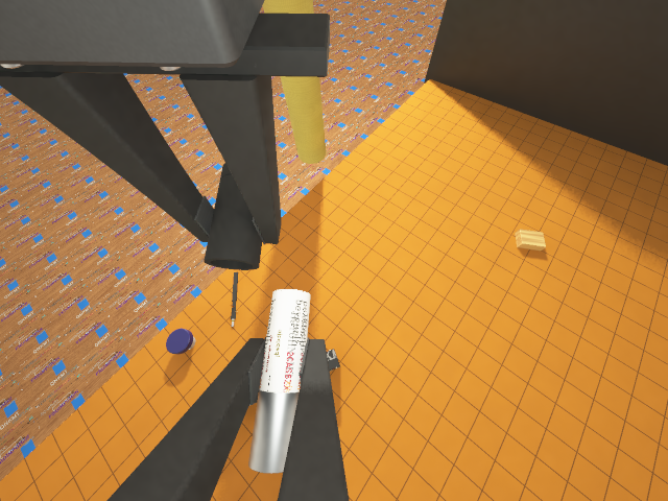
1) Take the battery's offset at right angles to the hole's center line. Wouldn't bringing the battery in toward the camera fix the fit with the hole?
No
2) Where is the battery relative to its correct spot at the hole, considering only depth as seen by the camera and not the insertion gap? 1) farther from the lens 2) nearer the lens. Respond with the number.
2
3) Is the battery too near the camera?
Yes
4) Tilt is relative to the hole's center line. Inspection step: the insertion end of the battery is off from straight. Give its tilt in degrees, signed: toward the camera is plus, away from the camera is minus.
-7°
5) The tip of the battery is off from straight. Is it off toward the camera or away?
away
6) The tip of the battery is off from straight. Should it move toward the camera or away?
toward
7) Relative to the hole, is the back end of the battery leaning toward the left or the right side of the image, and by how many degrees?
Toward the left side, 2 degrees
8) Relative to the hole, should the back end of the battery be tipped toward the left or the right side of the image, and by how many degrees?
Toward the right side, 2 degrees
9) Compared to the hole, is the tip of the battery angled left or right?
Right.
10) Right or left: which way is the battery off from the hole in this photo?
It's off to the right.
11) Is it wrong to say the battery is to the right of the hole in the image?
No
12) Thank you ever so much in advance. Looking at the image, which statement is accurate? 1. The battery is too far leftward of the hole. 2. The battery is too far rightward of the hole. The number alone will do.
2
